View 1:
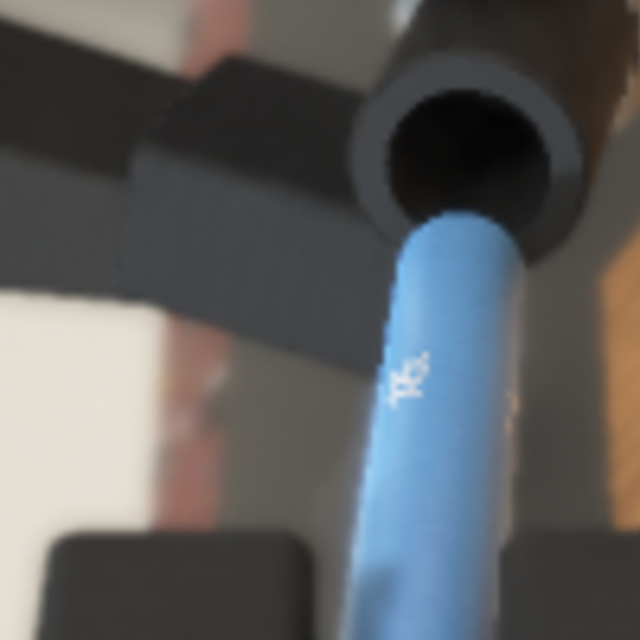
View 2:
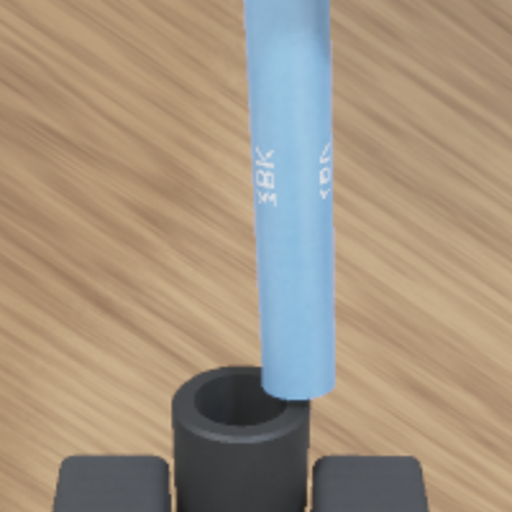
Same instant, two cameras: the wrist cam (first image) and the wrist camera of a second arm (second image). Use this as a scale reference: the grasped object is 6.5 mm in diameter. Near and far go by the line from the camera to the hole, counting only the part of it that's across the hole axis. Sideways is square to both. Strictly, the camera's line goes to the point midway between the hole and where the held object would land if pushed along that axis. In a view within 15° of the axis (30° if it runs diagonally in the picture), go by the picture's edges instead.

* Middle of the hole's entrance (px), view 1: (468, 169)
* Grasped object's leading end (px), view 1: (461, 273)
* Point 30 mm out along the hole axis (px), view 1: (351, 437)
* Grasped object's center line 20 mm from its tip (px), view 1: (442, 443)
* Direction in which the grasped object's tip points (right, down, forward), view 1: [0.06, -0.47, 0.88]
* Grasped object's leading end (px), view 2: (299, 383)
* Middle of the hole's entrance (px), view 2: (241, 399)
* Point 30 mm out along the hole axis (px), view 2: (241, 54)
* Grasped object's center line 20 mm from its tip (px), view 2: (292, 158)
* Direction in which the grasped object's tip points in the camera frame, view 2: [0.05, 0.86, 0.52]
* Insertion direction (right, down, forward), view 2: [-0.01, 0.79, 0.61]
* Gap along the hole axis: 1.0 mm
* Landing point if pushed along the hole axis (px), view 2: (298, 393)
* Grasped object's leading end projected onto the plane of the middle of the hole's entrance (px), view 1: (464, 265)

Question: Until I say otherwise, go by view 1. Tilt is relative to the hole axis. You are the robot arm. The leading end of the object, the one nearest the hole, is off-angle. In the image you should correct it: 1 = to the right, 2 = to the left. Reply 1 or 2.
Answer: 1

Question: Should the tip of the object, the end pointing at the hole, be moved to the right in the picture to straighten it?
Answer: Yes

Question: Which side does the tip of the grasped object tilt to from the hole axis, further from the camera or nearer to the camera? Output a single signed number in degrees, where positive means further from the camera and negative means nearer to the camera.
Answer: 4

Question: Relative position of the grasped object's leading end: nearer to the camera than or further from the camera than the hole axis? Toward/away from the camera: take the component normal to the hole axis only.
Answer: Further

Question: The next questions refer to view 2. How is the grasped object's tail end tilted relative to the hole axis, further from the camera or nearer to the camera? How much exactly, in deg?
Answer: 6° further

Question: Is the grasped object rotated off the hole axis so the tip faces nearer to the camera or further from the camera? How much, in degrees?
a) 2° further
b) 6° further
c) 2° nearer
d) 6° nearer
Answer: d

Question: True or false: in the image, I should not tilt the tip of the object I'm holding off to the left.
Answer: False

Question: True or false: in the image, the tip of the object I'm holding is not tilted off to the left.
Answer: True
